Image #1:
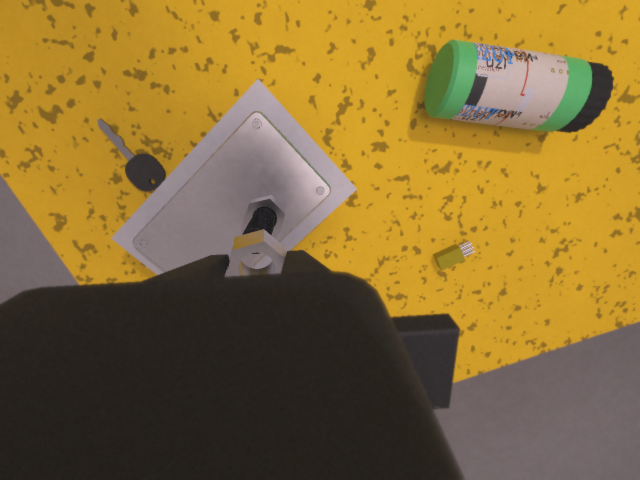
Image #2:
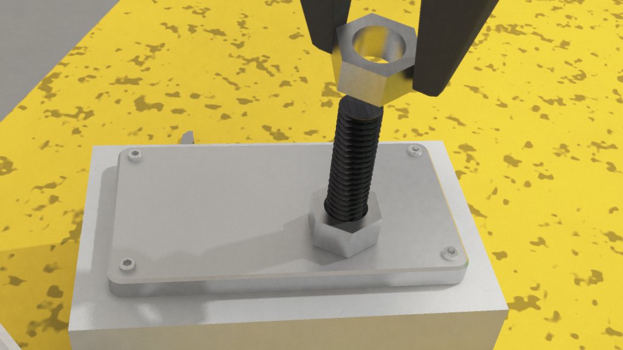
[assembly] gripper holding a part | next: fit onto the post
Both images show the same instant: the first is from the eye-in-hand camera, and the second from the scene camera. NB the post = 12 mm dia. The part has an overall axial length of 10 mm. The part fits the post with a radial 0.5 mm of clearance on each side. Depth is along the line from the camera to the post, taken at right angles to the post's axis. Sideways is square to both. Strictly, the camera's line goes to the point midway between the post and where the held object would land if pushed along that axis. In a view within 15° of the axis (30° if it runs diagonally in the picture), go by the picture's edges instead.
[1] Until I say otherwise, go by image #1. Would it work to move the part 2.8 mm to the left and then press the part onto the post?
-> Not yet. Swing the part's back end 10° to the left and 5° toward the viewer, pivoting on its leading end. Then make that move, and slide it straight on.
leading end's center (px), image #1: (257, 254)
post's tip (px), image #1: (254, 241)
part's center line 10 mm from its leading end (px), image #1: (256, 268)
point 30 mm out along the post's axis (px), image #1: (241, 271)
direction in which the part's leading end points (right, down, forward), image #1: [-0.17, -0.45, 0.88]
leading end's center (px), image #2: (372, 74)
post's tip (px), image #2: (361, 104)
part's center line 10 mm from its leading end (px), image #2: (379, 44)
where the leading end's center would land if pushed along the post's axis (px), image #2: (366, 110)
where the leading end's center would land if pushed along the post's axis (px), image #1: (260, 244)
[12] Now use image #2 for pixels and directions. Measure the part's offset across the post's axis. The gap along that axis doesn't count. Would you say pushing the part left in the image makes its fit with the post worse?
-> No
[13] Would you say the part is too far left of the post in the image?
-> No
